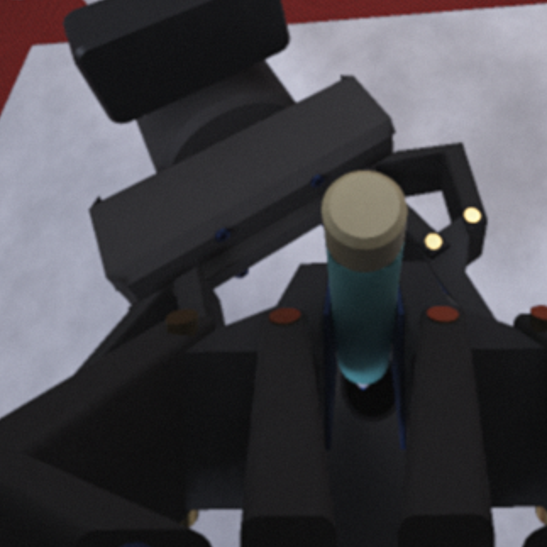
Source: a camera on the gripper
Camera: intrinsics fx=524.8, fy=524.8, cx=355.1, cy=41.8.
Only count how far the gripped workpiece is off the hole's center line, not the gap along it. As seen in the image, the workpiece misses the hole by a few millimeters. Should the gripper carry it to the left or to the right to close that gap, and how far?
To the right, 2.2 mm

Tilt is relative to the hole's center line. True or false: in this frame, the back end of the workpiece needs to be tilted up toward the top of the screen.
False

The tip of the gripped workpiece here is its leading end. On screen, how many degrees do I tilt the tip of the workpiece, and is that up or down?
5°, up

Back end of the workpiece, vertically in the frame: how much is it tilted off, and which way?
5°, up

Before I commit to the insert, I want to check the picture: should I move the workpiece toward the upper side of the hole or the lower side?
Move it toward the upper side in the picture.

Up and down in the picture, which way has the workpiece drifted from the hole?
Down

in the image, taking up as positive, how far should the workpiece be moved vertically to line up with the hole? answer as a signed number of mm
+0.9 mm
